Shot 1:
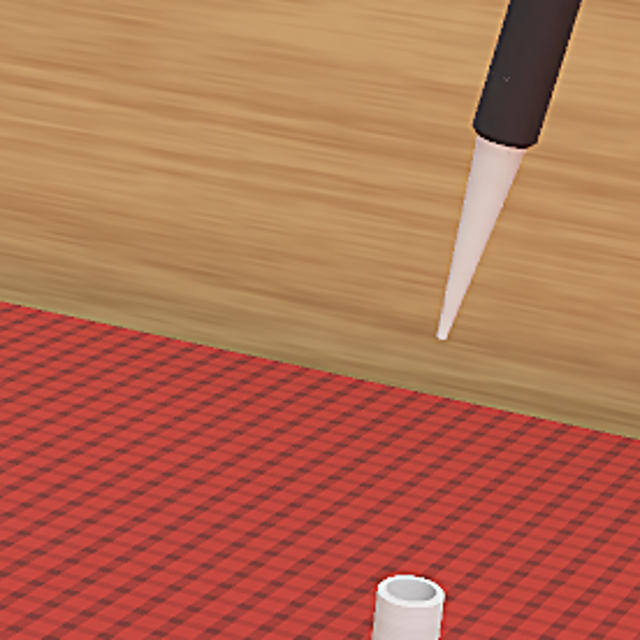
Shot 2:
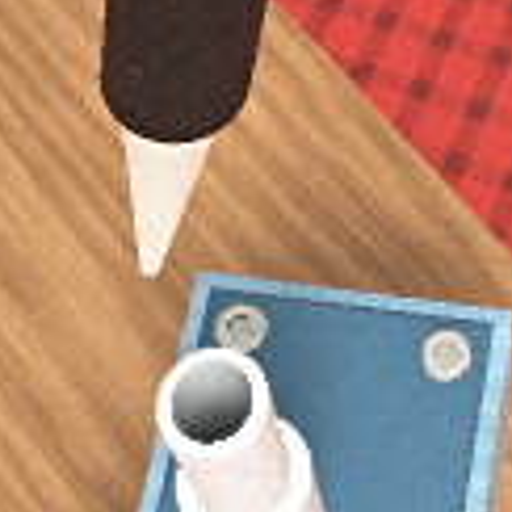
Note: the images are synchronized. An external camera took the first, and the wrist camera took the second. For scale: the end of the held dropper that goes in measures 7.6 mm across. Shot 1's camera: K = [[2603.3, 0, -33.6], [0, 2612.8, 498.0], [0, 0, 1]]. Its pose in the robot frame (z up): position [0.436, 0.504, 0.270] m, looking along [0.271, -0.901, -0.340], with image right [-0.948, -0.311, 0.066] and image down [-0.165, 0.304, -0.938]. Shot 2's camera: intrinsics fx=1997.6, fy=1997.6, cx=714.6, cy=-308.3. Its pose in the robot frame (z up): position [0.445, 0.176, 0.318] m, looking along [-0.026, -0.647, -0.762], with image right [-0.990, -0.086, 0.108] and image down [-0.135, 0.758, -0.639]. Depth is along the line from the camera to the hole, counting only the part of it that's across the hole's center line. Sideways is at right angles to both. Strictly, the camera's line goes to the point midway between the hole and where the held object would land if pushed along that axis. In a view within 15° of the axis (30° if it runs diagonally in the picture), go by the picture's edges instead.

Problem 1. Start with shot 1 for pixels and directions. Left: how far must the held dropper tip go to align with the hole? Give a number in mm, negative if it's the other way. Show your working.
Leading end at [441, 337], hole at [411, 589]
Gap along the axis ≈ 44.3 mm
Pushed straight in, it lands at [410, 592]
Its miss has a component of 0.1 px left
Scale that way ≈ 6.26 px/mm
Offset = 0.1 / 6.26 = 0.0 mm
=> 0.0
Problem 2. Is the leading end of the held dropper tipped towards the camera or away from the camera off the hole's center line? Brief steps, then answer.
If it were straight, the held dropper would be seen about 69° from end-on
It's seen about 74° from end-on
Its rear end leans 74 - 69 = 5° away from the camera, so its leading end points towards the camera
=> Towards
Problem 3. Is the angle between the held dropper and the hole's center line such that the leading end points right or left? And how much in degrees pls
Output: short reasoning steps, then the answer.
Leading end at [441, 337]
50 mm back along its center line: [538, 23]
If it were straight, that would be at [479, 19]
The difference has a component of 59.3 px right
At about 6.92 px/mm, that's 59.3 / 6.92 = 8.6 mm
Its rear end leans asin(8.6 / 50) = 10° that way, so its leading end points left
=> Left, 10°
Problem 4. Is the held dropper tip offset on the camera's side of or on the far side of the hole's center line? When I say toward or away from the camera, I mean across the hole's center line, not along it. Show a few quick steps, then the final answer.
Shot 1: leading end at [441, 337], hole at [411, 589]
Shot 2: leading end at [150, 266], hole at [212, 401]
Let g be the gap along the axis, d the offset away from shot 1's camera, and s the offset to the right in shot 1
s ≈ 0.0 mm
In shot 1 it looks 39.2 mm out along the axis: 0.89 g + 0.45 d = 39.2
In shot 2 it looks 11.7 mm out along the axis: 0.28 g + 0.84 d - 0.46 s = 11.7
Solving: g = 44.5 mm, d = -0.9 mm
=> Camera's side
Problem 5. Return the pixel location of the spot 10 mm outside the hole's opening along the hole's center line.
[417, 534]
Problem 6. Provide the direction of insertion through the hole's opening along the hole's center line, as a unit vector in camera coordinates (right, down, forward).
[-0.03, 0.90, 0.43]
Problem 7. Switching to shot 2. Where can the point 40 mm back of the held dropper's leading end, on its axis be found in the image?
[183, 27]
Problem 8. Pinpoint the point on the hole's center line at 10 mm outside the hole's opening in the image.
[200, 373]
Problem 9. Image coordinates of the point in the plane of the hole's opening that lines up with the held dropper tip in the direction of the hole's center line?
[210, 409]
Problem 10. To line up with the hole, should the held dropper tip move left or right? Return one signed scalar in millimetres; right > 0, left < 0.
0.4
